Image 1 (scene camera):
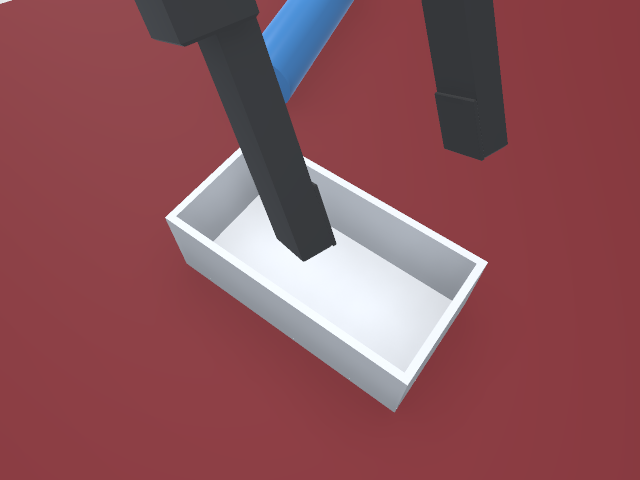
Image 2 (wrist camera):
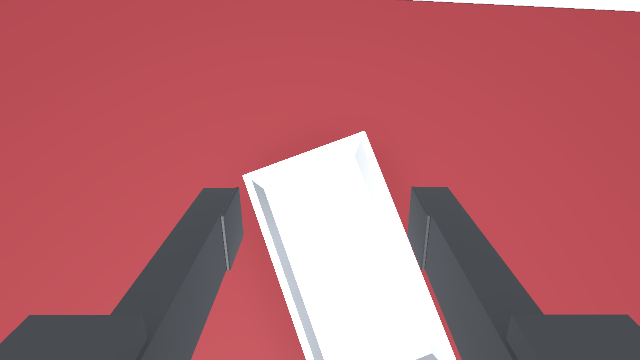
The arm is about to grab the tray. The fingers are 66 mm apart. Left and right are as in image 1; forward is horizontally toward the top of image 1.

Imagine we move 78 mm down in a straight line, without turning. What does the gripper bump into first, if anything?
The tray
